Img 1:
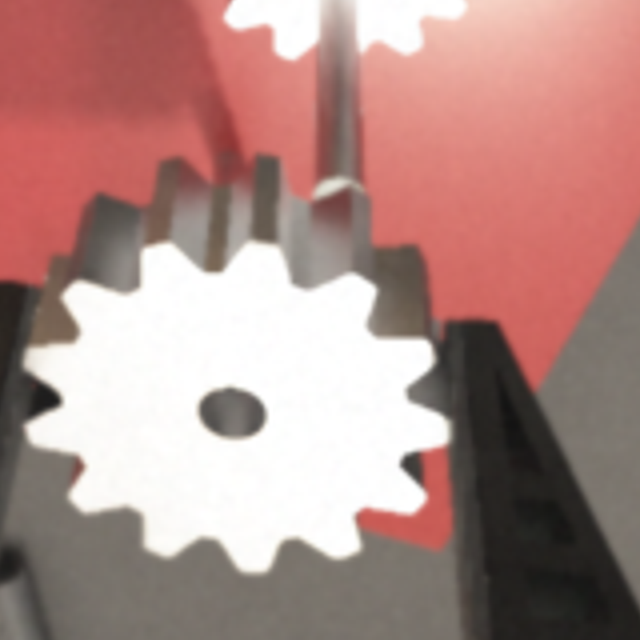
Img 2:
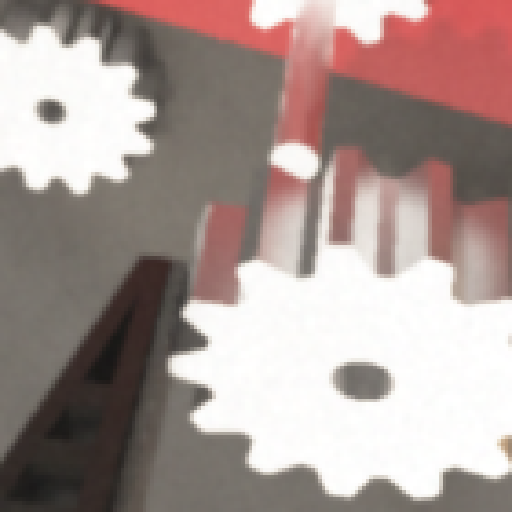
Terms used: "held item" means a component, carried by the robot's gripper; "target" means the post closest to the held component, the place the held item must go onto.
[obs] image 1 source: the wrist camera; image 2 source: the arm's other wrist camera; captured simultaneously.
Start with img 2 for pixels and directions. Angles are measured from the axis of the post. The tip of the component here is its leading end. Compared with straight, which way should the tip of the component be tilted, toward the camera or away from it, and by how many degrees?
Away from the camera, 4°

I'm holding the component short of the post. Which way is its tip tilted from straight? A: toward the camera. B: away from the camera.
A

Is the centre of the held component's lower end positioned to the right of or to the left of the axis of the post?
right
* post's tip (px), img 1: [339, 198]
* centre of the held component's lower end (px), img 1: [239, 314]
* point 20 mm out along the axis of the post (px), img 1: [340, 341]
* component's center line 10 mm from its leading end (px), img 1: [234, 390]
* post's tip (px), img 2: [294, 162]
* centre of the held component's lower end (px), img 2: [369, 278]
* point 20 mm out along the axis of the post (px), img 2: [276, 289]
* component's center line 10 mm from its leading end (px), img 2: [364, 357]
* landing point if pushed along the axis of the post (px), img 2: [377, 167]
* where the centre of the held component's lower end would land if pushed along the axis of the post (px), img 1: [248, 192]

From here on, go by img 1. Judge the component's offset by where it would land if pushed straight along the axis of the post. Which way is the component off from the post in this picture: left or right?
left

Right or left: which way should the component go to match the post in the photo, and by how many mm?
Right, 10 mm
